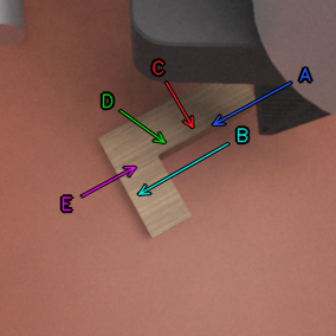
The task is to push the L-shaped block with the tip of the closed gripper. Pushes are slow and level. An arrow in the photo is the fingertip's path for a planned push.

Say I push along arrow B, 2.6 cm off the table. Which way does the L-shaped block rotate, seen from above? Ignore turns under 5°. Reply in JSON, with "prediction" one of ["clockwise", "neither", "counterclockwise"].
{"prediction": "clockwise"}
